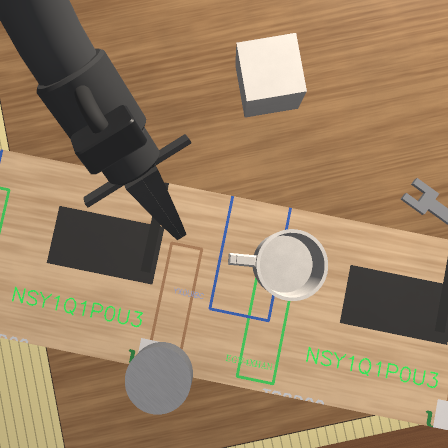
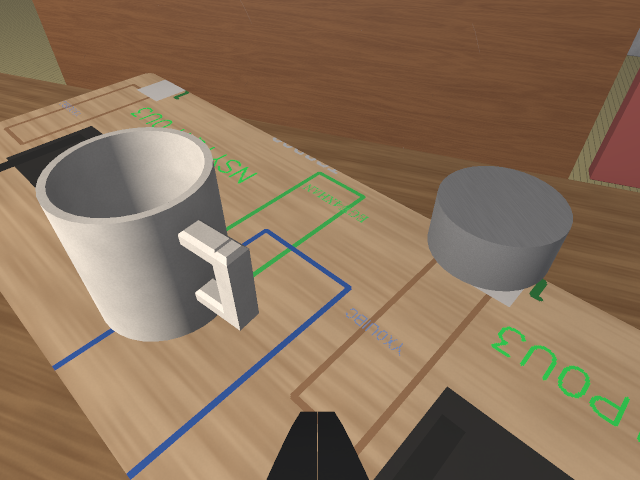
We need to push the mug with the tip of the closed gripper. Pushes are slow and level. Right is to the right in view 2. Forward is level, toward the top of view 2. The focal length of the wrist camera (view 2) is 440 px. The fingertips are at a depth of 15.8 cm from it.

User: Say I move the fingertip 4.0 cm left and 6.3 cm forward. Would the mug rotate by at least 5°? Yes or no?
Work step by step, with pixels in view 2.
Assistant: The push goes from (317, 425) to (231, 290).
In view 2, it goes mostly up.
The center of mass is at (162, 248). Projected to the push's height, it's at (166, 259).
The push's line passes right of the center of mass.
Pushing up, right of the center of mass, turns it counterclockwise.
Answer: Yes
